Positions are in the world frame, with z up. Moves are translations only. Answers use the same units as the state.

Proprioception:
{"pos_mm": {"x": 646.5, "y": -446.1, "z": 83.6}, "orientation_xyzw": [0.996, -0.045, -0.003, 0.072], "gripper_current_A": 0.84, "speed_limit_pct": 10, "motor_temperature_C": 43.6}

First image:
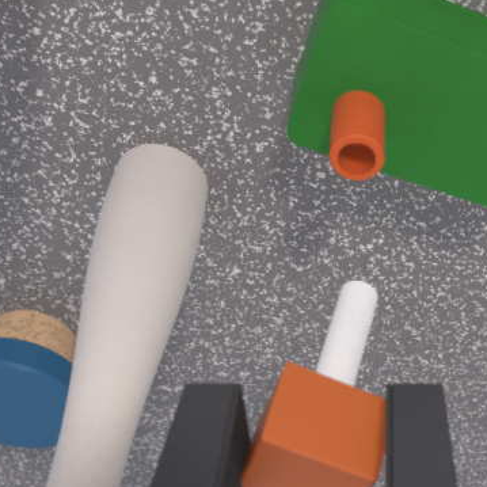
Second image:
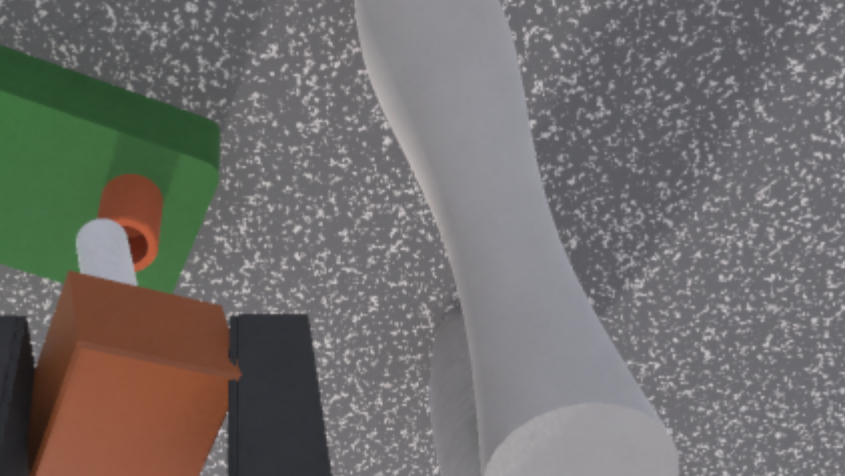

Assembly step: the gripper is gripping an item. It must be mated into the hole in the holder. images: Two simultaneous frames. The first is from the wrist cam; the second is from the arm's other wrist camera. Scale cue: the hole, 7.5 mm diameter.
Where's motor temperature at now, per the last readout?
43.6 C
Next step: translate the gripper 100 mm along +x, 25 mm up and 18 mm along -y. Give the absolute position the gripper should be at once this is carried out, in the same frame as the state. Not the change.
{"x": 746.5, "y": -464.1, "z": 108.6}
